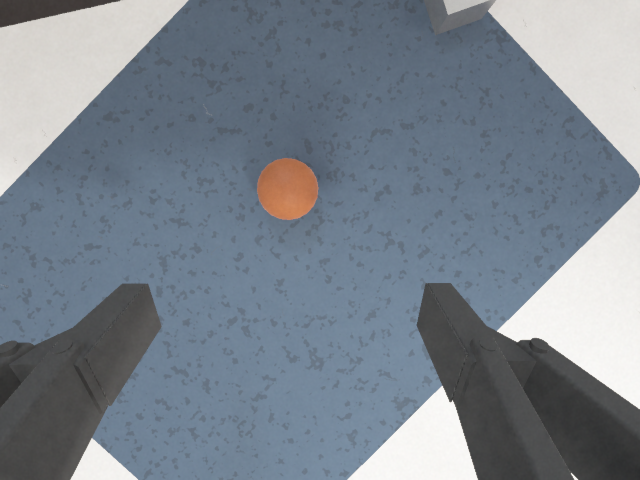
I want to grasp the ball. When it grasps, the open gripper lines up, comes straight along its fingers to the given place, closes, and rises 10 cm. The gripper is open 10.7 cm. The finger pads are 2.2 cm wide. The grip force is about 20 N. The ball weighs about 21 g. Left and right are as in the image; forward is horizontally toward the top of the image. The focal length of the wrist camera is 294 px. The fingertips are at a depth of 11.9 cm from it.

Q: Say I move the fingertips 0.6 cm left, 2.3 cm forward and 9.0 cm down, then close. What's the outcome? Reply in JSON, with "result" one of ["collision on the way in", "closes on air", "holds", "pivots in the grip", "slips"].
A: {"result": "closes on air"}

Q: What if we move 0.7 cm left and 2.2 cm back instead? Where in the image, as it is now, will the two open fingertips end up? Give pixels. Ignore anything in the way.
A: (138, 359) and (402, 357)

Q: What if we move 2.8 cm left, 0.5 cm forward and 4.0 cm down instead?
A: (142, 276) and (342, 276)
